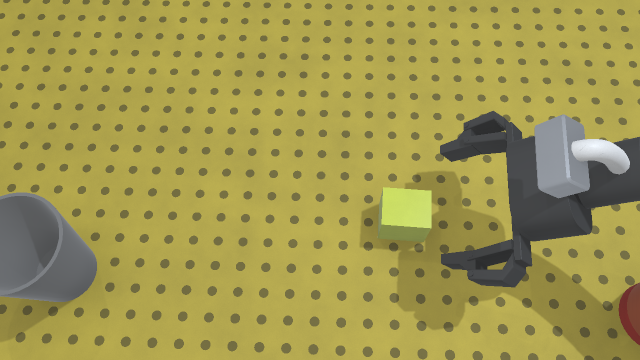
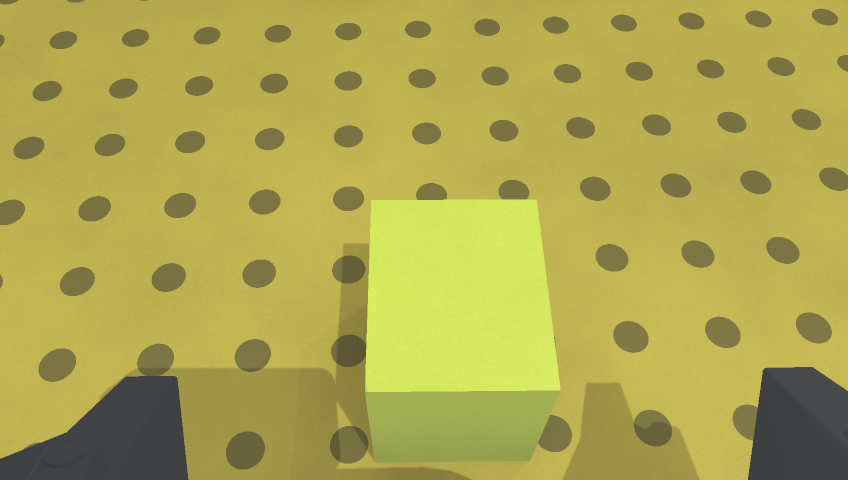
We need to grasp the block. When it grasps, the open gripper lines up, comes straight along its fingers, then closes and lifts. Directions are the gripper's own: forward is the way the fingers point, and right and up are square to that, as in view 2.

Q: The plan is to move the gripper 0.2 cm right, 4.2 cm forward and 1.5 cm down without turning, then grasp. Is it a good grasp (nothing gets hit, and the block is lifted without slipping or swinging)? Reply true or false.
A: true

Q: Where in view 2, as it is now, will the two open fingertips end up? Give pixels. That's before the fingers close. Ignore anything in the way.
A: (253, 395) and (670, 389)

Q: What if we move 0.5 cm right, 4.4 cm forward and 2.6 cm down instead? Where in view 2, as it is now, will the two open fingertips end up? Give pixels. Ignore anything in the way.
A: (271, 434) and (676, 428)
